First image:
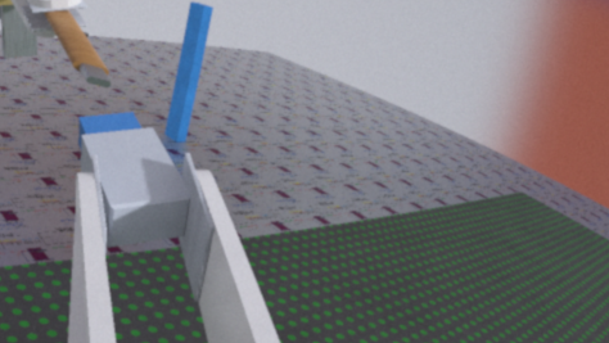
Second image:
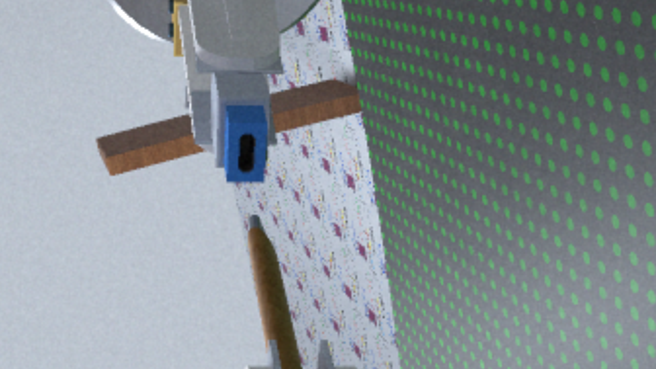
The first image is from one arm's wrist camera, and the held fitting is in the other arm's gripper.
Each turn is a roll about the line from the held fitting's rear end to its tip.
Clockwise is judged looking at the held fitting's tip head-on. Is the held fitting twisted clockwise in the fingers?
yes
